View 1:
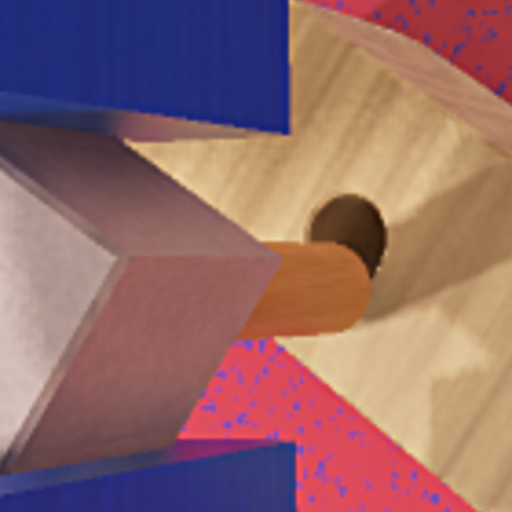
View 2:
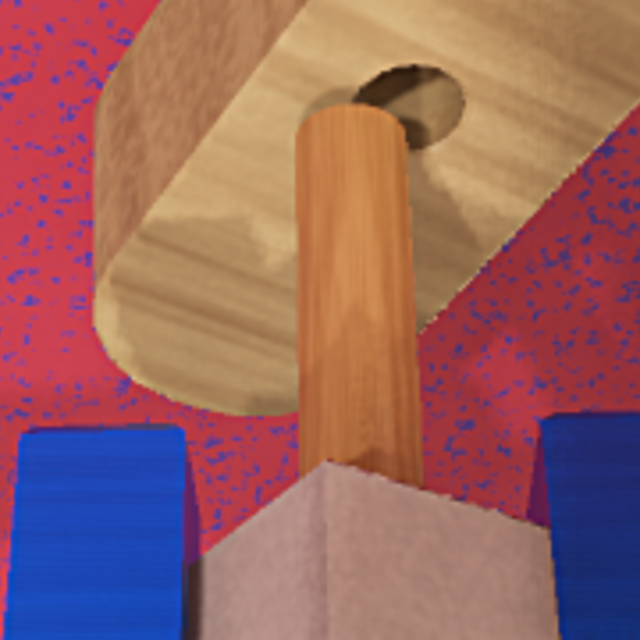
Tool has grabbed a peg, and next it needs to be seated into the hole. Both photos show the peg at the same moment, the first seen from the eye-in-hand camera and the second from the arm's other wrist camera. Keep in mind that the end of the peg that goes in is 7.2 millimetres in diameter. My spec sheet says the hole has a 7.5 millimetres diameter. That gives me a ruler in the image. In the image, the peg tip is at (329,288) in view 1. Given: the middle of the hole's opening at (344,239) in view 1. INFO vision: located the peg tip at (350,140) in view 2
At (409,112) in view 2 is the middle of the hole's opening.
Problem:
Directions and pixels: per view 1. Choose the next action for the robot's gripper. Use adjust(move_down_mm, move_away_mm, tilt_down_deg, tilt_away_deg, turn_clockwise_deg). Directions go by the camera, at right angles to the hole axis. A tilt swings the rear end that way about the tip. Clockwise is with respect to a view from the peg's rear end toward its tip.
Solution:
adjust(-4.1, 0.6, -3, 9, 0)
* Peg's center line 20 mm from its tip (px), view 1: (207,291)
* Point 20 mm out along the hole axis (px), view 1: (191,216)
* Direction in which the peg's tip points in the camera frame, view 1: [0.38, -0.01, 0.93]
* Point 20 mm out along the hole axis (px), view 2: (448,337)
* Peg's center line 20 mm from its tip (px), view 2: (359,404)
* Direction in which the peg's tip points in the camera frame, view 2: [-0.02, -0.84, 0.54]
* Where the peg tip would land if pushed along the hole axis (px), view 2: (347,118)
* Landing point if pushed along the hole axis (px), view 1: (344,290)
